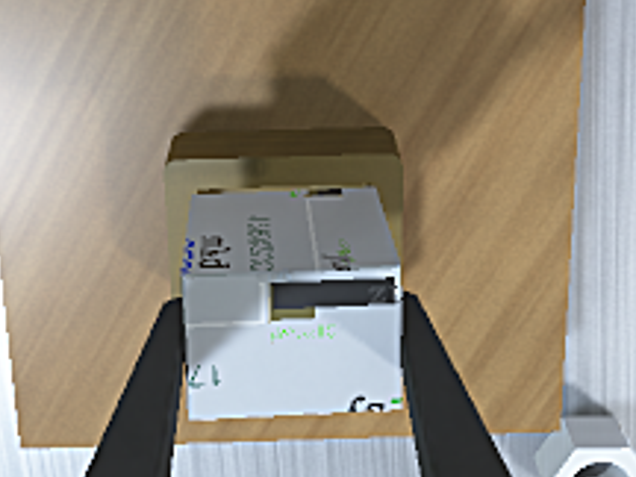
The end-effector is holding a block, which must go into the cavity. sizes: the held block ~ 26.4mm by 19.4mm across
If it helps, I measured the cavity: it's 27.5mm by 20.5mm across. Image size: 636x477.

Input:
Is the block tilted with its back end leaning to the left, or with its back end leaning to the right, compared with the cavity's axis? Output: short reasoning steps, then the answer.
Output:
Leading end at (285, 252)
20 mm back along its center line: (291, 321)
If it were straight, that would be at (287, 332)
The difference has a component of 4.7 px to the right
At about 7.9 px/mm, that's 4.7 / 7.9 = 0.6 mm
Its back end leans asin(0.6 / 20) = 2° that way, so its leading end points to the left
Answer: Right
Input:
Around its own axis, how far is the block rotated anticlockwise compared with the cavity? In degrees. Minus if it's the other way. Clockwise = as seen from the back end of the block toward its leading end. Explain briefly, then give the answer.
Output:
Across its leading end, its midline runs from (194, 256) to (375, 248)
Matched to the cavity, that would run from (194, 256) to (375, 248)
So it's rolled about 0°
Answer: 0
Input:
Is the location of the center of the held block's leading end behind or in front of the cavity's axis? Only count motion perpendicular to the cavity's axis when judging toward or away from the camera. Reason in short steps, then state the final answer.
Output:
Leading end at (285, 252), cavity at (285, 244)
Gap along the axis ≈ 15.8 mm
Pushed straight in, it lands at (284, 203)
Its miss has a component of 41.4 px toward the viewer
Scale that way ≈ 5.61 px/mm
Offset = 41.4 / 5.61 = 7.4 mm
Answer: In front
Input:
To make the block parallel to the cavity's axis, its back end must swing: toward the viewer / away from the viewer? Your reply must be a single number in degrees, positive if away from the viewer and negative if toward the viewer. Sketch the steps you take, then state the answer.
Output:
If it were straight, the block would be seen about 29° from end-on
It's seen about 25° from end-on
Its back end leans 29 - 25 = 4° toward the viewer, so its leading end points away from the viewer
Answer: 4
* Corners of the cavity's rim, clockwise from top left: (197, 189), (370, 184), (370, 298), (203, 303)
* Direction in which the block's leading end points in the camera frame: [-0.05, -0.21, 0.98]
